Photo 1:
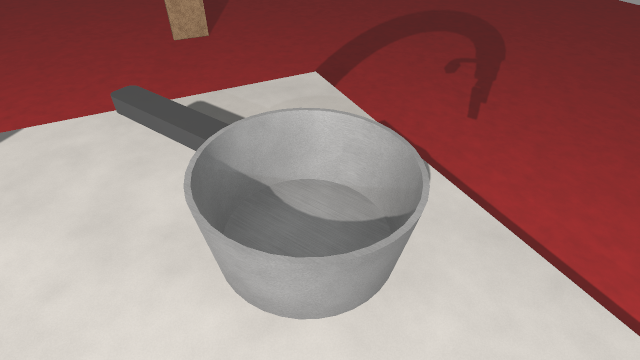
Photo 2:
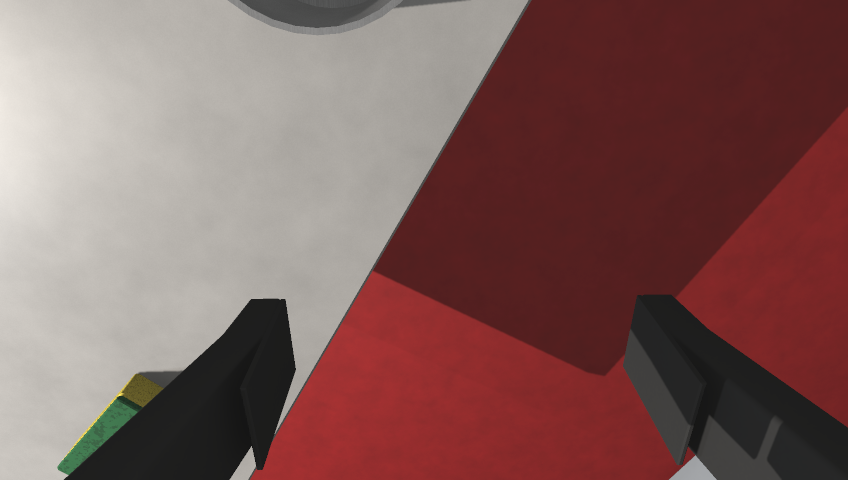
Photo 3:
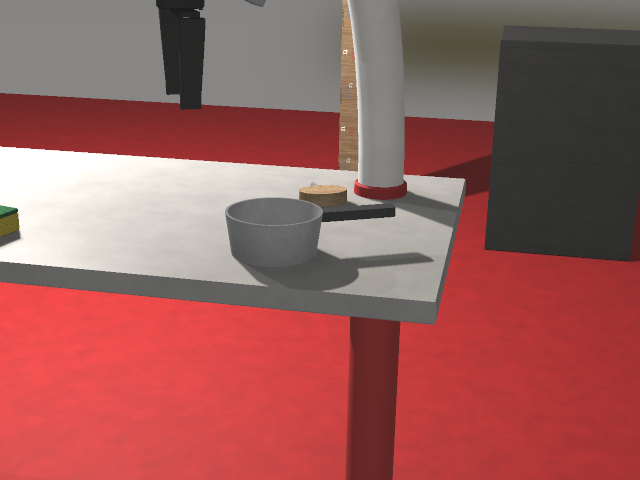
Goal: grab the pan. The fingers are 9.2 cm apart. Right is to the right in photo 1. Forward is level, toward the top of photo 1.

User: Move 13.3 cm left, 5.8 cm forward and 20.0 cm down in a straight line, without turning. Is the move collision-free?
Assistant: Yes
